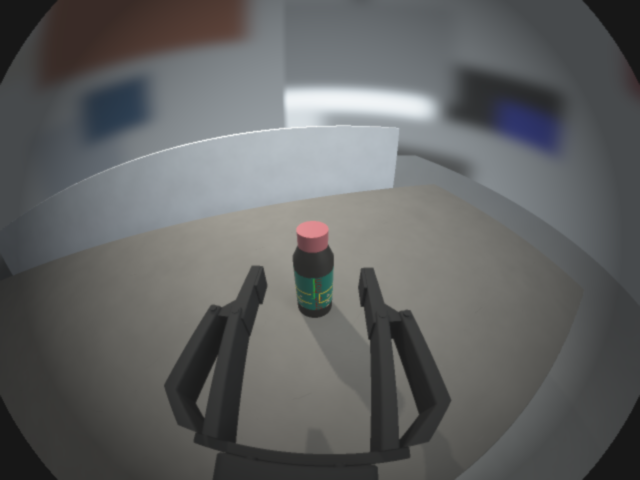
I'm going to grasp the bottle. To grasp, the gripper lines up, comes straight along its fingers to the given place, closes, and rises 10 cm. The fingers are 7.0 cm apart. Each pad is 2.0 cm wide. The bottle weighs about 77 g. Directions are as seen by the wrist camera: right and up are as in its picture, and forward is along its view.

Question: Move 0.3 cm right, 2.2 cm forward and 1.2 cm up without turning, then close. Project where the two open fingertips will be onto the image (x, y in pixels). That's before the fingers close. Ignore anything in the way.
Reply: (275, 257) and (358, 258)

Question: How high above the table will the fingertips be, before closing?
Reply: 8.5 cm

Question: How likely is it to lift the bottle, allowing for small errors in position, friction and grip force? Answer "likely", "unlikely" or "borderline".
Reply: unlikely
